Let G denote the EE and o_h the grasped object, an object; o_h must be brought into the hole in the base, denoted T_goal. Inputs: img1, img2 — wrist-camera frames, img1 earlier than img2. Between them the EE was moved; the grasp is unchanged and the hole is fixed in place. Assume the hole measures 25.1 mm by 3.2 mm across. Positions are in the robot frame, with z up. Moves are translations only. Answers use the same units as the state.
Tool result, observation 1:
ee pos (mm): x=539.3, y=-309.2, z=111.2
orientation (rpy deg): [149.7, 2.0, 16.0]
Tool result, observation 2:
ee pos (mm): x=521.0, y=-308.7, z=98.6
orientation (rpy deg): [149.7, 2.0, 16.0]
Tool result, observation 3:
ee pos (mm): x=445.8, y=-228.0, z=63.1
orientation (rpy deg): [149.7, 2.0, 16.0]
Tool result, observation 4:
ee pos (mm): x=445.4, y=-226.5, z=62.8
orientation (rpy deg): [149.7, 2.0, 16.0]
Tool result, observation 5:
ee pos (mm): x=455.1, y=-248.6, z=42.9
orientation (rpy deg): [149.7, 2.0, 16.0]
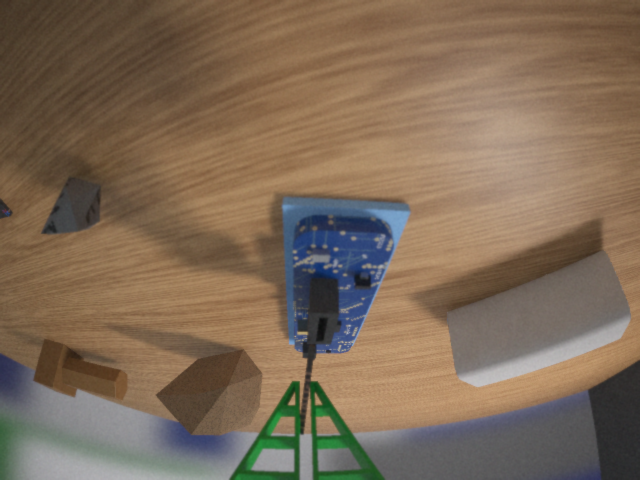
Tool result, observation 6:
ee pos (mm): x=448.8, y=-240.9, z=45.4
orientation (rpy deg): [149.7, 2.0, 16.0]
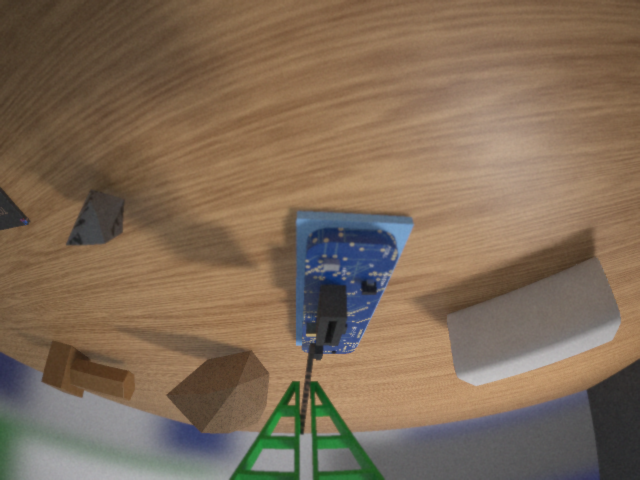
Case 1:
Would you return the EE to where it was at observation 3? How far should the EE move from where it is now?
x=-3.0, y=12.9, z=17.7
